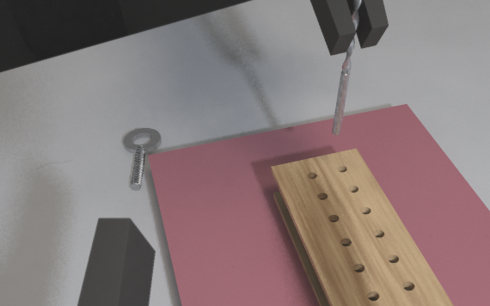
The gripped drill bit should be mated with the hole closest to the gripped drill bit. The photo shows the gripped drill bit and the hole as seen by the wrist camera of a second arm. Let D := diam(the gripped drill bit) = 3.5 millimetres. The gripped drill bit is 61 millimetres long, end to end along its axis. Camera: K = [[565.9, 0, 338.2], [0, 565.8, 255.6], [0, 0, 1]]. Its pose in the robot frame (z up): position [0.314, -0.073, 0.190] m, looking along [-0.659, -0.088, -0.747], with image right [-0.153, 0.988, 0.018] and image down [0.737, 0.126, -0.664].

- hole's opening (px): (342, 169)
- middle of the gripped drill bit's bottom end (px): (335, 133)
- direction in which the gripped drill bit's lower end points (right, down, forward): [-0.14, 0.70, 0.71]
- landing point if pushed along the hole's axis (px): (335, 164)
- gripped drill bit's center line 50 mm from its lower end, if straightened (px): (337, 14)

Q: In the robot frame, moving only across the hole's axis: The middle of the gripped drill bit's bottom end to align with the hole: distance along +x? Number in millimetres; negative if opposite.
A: 2.3

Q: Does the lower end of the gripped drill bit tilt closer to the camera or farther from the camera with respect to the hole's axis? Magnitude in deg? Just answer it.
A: closer, 3°

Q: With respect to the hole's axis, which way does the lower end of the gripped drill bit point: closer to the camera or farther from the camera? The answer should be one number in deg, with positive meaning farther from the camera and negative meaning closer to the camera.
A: -3

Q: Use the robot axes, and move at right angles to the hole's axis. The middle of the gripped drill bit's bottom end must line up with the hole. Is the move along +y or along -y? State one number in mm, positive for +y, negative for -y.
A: 3.3

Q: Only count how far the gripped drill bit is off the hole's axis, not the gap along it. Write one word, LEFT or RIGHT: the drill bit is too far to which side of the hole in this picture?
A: LEFT

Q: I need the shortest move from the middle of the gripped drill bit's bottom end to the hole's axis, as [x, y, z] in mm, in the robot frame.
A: [2.3, 3.3, 0.0]

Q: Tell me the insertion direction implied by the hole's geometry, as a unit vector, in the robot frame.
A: [0.00, 0.00, -1.00]

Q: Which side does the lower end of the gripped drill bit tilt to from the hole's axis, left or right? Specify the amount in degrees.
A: left, 7°

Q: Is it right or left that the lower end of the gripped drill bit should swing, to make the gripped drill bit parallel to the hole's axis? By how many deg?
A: right, 7°

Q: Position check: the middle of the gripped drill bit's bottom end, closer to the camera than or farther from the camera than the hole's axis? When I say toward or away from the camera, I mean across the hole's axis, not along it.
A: farther

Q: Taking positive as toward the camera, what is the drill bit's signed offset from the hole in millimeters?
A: -2.7 mm
